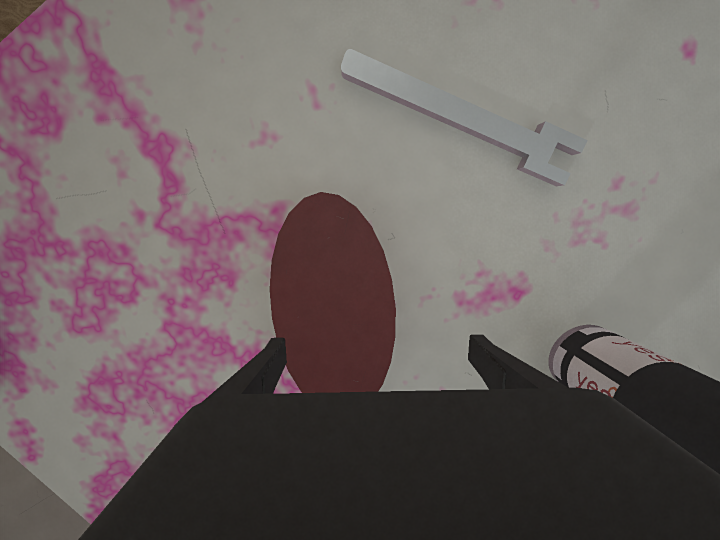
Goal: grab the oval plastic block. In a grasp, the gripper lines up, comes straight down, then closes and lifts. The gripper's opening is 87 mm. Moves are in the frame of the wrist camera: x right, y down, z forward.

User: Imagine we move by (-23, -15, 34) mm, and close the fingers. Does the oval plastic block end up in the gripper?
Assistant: Yes

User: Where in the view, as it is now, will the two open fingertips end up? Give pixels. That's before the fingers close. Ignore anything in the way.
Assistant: (263, 308) and (408, 306)
